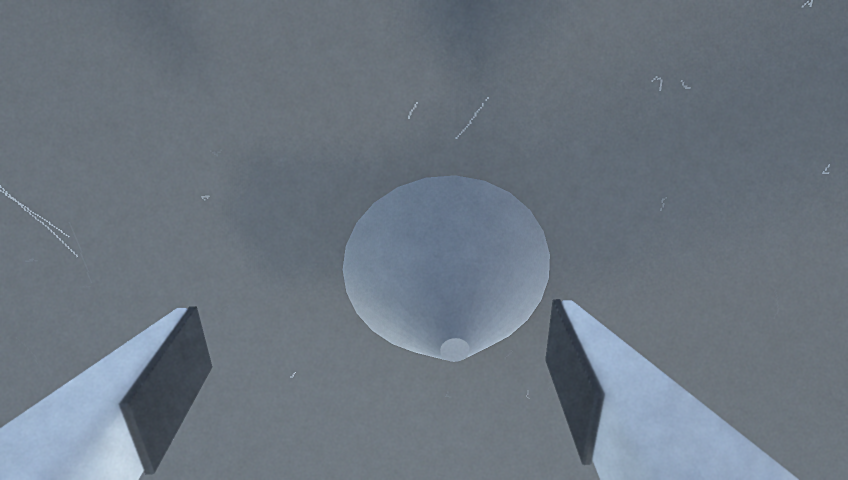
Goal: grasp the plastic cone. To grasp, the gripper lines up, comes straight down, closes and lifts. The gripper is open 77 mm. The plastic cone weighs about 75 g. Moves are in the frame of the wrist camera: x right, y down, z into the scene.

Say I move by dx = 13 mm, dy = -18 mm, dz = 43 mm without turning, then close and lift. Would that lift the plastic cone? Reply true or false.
false

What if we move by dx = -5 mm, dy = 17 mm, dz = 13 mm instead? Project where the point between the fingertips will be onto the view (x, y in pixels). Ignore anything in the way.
[363, 390]

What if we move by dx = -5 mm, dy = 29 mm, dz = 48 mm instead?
[375, 395]
